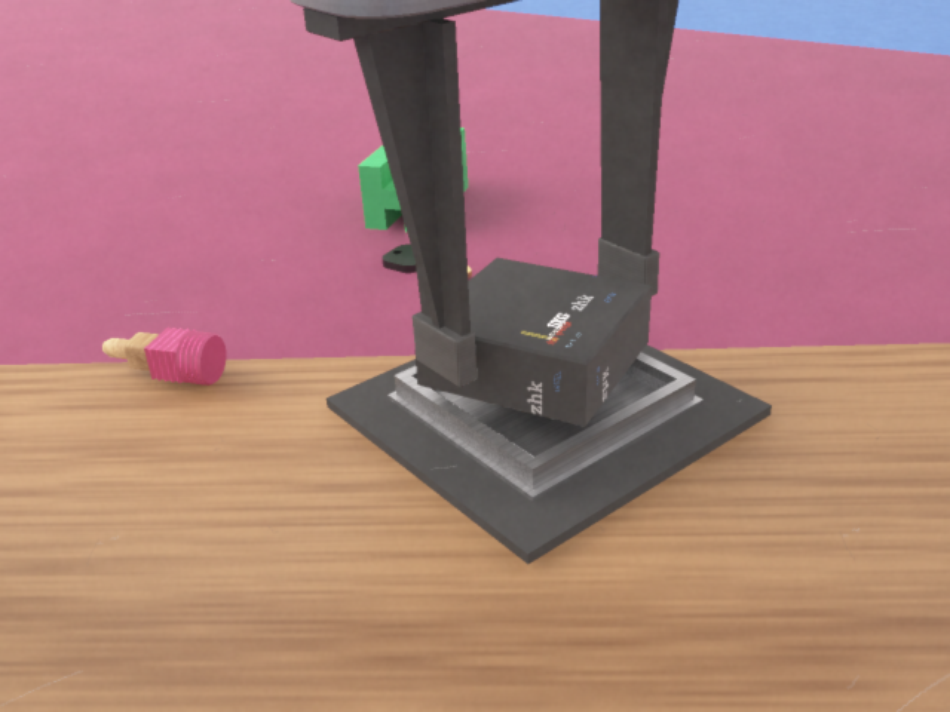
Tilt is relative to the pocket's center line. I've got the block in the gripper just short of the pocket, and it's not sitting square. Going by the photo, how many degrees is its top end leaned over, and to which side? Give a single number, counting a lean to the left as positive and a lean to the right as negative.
-1.6°
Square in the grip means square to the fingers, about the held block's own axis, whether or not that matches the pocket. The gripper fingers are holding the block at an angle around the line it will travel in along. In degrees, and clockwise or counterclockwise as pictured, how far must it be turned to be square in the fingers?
24.2 degrees, clockwise
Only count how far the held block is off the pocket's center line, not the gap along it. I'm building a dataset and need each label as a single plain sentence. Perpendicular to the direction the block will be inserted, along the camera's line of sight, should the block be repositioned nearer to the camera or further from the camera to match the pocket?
It should be repositioned nearer to the camera.
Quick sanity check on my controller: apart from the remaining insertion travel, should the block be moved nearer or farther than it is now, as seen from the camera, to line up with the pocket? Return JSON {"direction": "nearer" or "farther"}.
{"direction": "nearer"}
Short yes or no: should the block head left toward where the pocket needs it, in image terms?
No
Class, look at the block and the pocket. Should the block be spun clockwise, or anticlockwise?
clockwise
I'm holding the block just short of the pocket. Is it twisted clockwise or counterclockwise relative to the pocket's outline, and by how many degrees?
Counterclockwise, 24.2 degrees.
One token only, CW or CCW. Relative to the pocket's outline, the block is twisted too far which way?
CCW
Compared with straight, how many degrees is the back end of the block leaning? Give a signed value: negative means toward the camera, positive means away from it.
+1.7°
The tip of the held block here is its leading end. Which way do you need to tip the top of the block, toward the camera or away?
toward
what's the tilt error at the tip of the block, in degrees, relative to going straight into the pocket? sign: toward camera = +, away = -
+1.7°
